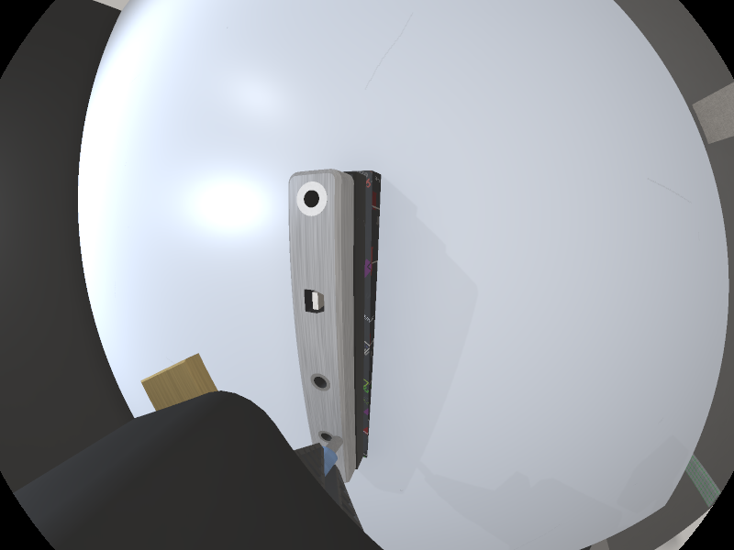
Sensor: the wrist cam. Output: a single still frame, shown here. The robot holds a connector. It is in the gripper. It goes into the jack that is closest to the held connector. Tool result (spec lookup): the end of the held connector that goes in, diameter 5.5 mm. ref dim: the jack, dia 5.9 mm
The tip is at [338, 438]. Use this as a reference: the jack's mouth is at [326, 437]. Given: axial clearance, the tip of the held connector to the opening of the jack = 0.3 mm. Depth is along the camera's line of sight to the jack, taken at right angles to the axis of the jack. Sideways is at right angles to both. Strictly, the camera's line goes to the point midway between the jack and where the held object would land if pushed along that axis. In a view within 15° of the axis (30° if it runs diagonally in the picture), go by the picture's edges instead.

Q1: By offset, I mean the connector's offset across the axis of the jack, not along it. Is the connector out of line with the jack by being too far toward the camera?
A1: Yes

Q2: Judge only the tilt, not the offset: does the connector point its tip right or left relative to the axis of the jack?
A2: right

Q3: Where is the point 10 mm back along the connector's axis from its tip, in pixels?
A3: [328, 452]

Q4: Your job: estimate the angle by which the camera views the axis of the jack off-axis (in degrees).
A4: 56°

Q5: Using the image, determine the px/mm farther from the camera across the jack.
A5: 1.1

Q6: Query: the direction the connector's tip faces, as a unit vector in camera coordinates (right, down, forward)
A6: [0.39, -0.18, 0.90]

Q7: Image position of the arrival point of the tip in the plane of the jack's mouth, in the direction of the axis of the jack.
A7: [339, 438]

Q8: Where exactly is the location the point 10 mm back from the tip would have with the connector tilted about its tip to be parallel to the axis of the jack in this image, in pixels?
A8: [330, 453]
